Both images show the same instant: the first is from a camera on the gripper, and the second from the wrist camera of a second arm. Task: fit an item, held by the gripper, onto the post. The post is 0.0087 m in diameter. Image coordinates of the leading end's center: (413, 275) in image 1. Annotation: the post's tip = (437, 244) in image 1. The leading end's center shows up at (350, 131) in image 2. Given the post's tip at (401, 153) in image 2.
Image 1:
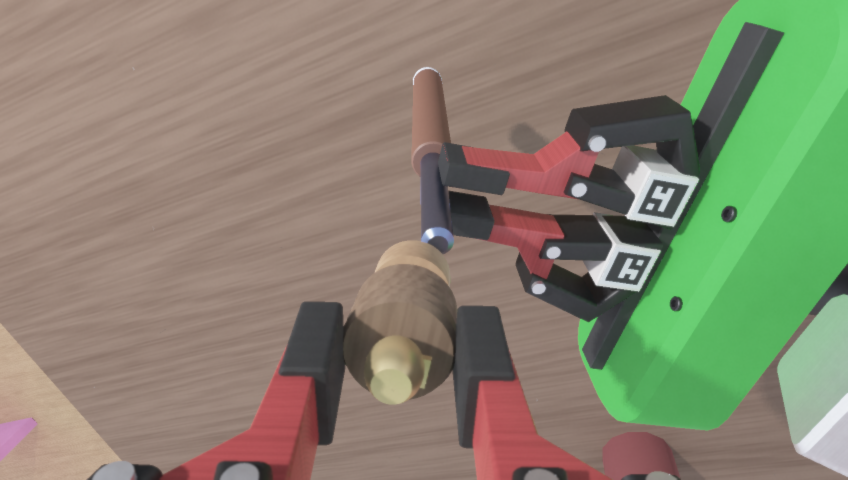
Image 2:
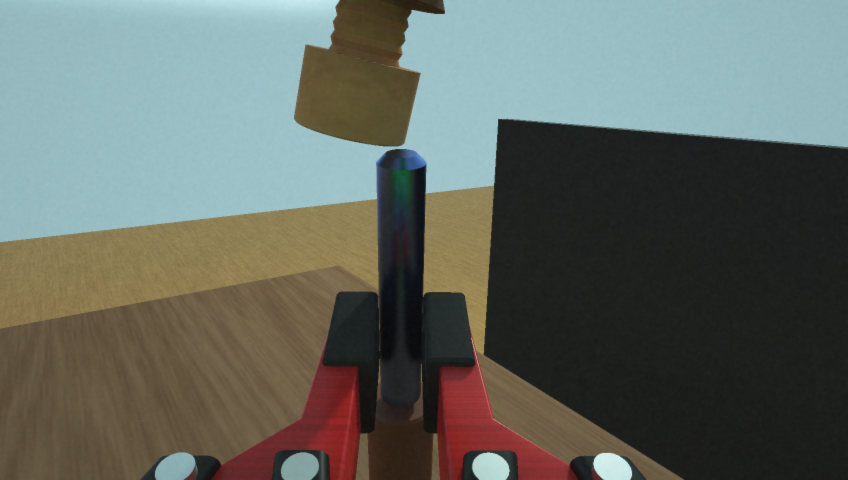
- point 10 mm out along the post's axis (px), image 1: (439, 266)
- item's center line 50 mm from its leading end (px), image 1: (392, 379)
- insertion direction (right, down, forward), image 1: [0.00, -0.52, 0.85]
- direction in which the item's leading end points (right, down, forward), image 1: [0.06, -0.31, 0.95]
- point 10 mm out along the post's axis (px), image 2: (401, 94)
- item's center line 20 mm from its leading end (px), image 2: (373, 12)
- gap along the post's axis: 0.25 cm
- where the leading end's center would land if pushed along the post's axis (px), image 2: (350, 145)
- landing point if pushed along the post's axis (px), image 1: (413, 269)
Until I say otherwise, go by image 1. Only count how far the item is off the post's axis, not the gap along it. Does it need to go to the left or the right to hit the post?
right
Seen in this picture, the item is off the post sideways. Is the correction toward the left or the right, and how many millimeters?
Toward the right, 6.7 mm
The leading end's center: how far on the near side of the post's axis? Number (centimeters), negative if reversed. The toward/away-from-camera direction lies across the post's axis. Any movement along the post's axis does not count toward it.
-0.79
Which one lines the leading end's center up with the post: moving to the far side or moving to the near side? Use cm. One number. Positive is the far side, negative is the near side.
-0.79
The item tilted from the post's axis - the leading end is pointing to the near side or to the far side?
far side
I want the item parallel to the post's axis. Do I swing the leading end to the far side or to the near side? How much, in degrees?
near side, 14 degrees
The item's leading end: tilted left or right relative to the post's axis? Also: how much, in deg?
right, 3 degrees
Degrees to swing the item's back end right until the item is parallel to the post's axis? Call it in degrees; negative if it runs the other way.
3
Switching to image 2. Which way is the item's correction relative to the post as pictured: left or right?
Right
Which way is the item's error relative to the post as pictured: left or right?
Left
